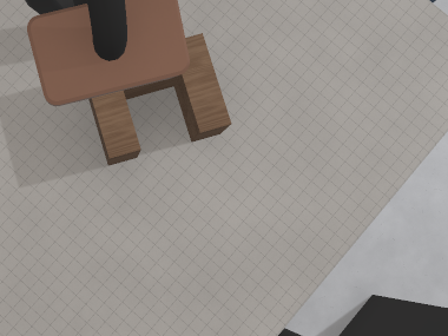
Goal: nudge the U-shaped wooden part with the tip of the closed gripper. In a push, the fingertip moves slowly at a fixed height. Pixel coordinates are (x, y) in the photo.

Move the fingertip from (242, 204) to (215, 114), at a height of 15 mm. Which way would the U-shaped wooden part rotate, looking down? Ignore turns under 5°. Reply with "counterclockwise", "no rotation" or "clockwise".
counterclockwise
